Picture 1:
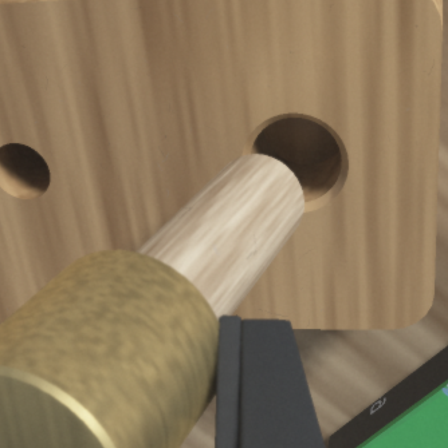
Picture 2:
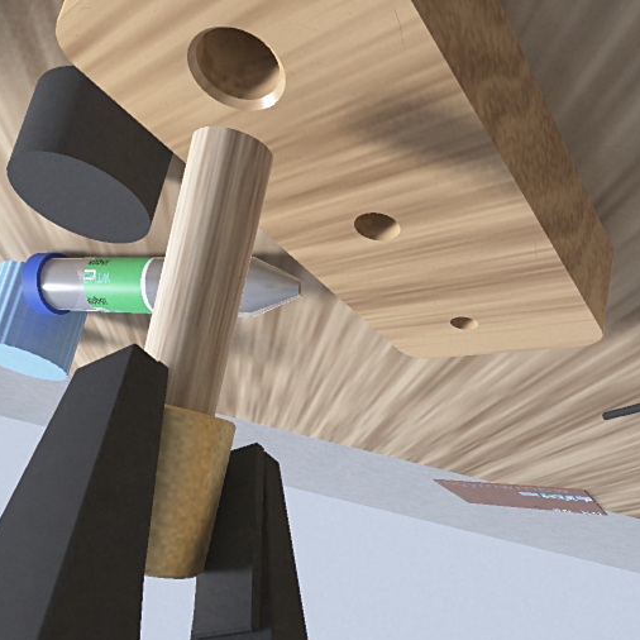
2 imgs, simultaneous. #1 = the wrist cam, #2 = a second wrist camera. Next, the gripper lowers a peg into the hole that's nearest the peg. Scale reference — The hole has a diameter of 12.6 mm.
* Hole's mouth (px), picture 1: [294, 164]
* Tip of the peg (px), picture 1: [259, 200]
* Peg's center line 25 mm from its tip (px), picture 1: [188, 280]
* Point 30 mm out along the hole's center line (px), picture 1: [264, 283]
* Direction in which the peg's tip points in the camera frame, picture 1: [0.33, -0.53, 0.79]
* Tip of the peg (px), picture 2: [233, 149]
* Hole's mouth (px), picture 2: [236, 71]
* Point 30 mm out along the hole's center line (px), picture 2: [183, 255]
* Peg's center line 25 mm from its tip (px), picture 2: [195, 316]
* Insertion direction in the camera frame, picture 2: [0.23, -0.95, 0.19]
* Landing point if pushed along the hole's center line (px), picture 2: [250, 89]
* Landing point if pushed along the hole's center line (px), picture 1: [270, 163]

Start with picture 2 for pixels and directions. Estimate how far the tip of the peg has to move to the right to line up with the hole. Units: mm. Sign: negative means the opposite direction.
-2.6

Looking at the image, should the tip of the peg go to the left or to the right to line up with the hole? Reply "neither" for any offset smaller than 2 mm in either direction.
Left

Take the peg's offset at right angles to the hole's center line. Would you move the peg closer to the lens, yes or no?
Yes

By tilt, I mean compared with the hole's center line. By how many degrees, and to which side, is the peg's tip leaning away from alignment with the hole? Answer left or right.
3 degrees, left

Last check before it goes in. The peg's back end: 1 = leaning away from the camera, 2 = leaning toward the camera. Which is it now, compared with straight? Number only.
1

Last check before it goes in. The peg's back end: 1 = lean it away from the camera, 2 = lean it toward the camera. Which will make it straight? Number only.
2

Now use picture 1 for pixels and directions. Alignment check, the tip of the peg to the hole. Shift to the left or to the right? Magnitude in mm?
Right, 3.3 mm

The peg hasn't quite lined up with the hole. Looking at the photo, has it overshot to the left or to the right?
It has overshot to the left.
